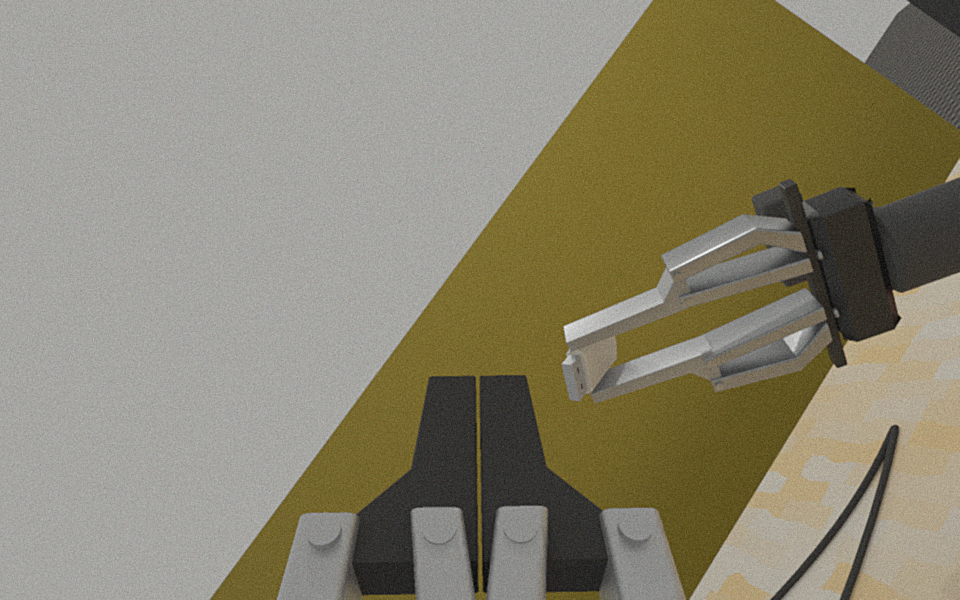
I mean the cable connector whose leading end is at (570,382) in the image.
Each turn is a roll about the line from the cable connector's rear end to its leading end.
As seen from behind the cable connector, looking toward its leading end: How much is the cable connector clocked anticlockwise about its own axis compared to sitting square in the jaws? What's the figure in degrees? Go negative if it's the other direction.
9
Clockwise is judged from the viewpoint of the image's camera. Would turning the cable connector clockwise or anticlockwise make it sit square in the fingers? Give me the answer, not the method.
anticlockwise
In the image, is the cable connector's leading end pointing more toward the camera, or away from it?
toward
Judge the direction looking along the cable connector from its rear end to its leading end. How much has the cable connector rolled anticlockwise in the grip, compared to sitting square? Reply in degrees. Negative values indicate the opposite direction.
9
